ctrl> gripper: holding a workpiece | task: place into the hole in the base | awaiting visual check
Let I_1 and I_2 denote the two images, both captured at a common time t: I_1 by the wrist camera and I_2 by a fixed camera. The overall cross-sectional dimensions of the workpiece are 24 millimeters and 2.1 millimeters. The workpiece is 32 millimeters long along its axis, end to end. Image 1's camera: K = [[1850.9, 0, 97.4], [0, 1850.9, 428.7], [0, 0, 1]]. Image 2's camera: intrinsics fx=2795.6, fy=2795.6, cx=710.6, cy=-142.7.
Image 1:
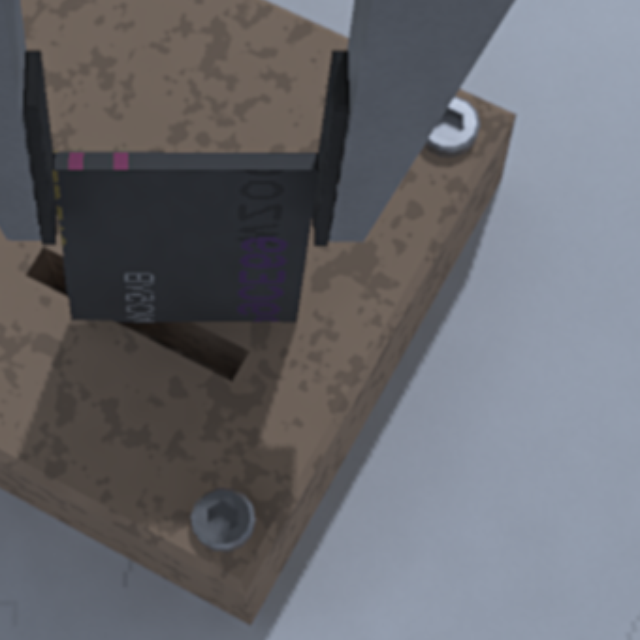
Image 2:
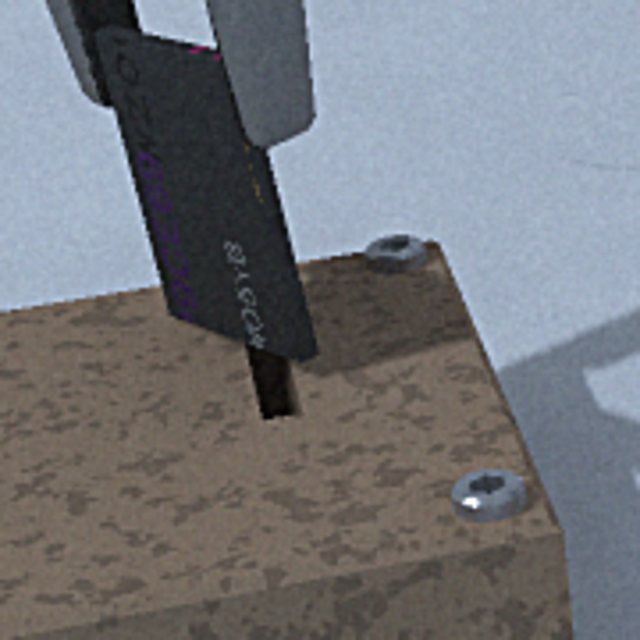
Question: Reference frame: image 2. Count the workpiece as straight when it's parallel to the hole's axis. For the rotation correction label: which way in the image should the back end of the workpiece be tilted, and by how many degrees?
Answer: Right, 6.8°

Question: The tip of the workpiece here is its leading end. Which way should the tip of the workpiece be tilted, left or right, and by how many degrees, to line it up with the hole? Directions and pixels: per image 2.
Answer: Left, 6.8 degrees

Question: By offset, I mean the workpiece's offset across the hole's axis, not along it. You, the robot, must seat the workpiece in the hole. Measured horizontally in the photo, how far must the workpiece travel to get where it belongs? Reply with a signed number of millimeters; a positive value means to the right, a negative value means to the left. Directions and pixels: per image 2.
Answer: +2 mm

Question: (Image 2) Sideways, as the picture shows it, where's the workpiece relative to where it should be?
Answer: Too far left

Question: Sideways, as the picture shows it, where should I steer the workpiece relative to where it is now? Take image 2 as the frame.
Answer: Further right

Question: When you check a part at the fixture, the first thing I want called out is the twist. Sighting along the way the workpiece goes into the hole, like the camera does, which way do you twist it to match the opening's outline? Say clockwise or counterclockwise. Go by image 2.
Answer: clockwise

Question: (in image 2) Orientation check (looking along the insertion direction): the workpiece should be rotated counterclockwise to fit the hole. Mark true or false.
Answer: False

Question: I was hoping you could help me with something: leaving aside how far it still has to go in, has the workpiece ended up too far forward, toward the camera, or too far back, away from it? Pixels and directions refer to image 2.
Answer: back

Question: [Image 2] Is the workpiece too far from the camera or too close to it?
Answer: Too far from the camera, by 5 mm.
